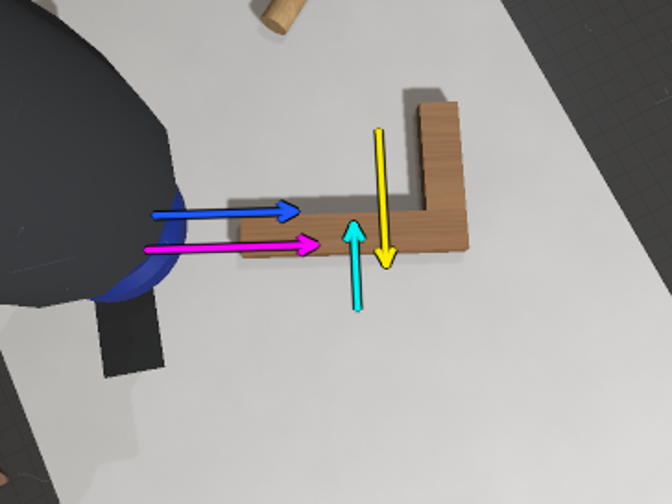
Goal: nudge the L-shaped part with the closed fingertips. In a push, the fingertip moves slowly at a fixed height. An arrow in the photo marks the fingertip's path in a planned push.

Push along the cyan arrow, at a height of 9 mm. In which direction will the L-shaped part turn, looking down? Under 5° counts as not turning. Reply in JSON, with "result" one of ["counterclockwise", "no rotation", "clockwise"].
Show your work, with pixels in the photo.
The push goes from (357, 308) to (353, 224).
In the photo, it goes mostly up.
The center of mass is at (383, 208).
The push's line passes left of the center of mass.
Pushing up, left of the center of mass, turns it clockwise.
Answer: {"result": "clockwise"}
